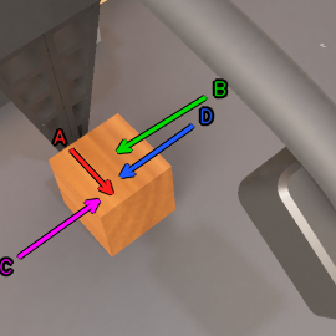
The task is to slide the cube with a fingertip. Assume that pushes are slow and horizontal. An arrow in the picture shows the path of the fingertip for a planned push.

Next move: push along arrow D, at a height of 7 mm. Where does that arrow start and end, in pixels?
From [191, 126] to [122, 175]

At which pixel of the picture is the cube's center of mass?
[115, 185]

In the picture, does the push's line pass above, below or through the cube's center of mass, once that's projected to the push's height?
Above it

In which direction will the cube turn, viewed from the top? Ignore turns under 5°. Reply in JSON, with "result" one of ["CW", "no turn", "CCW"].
{"result": "CCW"}
